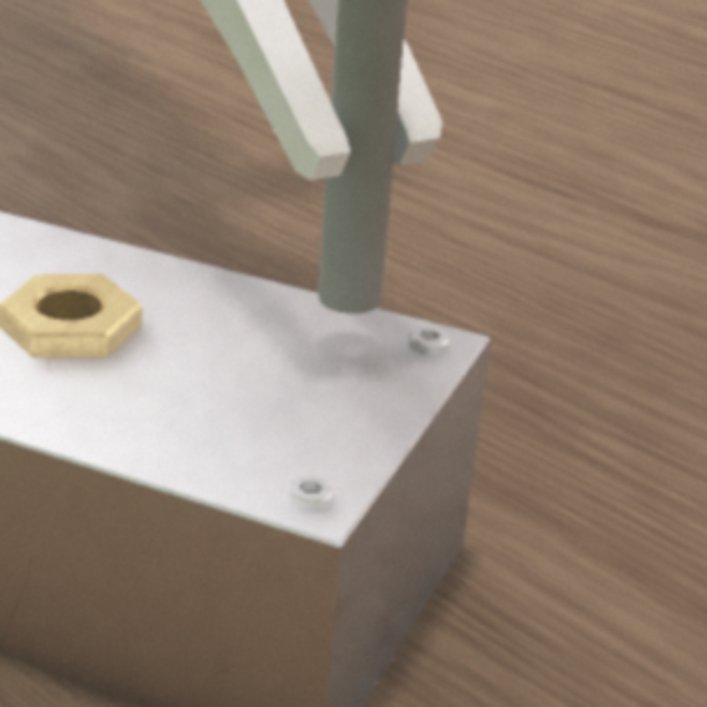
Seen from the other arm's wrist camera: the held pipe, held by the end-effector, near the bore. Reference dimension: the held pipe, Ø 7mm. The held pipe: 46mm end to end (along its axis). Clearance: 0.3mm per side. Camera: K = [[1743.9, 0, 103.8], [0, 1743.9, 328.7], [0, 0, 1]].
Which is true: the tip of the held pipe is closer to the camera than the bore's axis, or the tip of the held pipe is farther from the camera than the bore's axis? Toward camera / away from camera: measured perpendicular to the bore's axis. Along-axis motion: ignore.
closer
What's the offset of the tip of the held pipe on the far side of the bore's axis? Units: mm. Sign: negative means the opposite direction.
-2.4
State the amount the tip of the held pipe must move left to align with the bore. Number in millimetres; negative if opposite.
31.7
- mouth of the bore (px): (69, 302)
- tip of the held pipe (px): (349, 298)
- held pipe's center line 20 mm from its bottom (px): (362, 133)
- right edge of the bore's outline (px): (102, 303)
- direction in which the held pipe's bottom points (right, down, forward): [0.00, 0.87, 0.49]
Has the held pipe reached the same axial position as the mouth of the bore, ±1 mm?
no
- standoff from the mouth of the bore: 3.1 mm
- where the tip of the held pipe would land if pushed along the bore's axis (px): (347, 322)
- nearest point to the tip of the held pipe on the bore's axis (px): (69, 278)
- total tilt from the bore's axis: 1°
